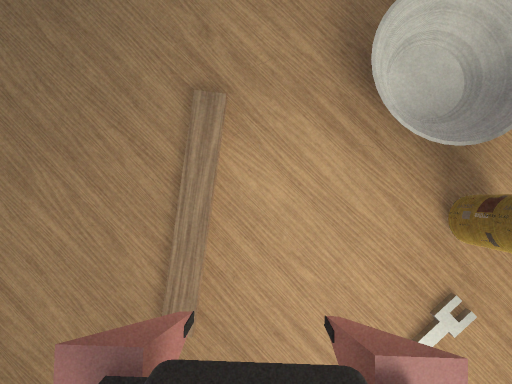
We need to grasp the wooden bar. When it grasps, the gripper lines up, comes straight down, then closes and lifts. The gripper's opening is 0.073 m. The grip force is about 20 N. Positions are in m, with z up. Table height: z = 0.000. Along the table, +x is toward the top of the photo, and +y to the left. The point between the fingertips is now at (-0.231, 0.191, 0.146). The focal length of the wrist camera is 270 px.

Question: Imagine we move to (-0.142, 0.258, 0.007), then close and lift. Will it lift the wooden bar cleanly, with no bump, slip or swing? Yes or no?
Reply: Yes
